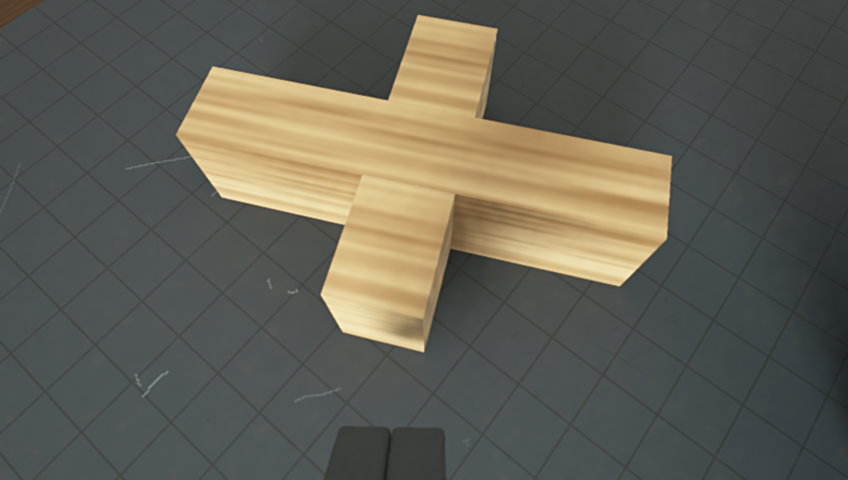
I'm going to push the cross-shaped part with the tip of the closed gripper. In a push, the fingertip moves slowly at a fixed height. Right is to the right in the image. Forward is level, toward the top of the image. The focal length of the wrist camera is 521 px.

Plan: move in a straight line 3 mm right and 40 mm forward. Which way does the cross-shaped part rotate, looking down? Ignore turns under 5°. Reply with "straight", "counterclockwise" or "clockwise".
straight

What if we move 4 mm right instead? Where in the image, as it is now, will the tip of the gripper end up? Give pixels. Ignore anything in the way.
(411, 445)

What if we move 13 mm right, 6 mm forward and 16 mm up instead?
(464, 398)

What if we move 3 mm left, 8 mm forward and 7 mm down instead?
(379, 403)

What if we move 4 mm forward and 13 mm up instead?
(389, 415)

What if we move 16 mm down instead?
(396, 449)

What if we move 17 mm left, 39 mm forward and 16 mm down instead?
(328, 279)
